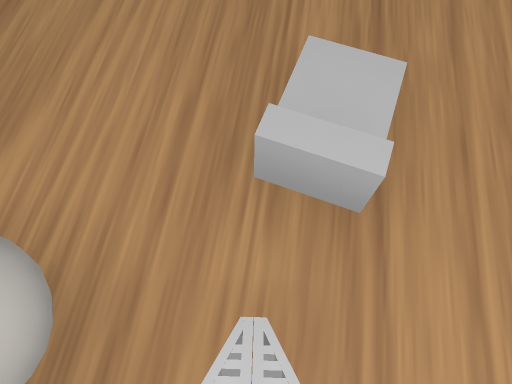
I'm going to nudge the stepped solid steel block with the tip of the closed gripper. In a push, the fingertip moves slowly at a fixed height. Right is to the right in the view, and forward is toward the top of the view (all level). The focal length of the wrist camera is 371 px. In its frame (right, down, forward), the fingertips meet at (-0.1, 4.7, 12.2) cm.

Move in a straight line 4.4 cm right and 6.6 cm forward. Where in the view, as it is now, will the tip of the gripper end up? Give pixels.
(363, 161)

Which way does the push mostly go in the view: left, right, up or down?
up

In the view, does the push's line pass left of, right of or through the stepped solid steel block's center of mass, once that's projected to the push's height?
Right of it

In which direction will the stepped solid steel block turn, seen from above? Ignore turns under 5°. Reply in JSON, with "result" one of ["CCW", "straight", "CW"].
{"result": "CCW"}
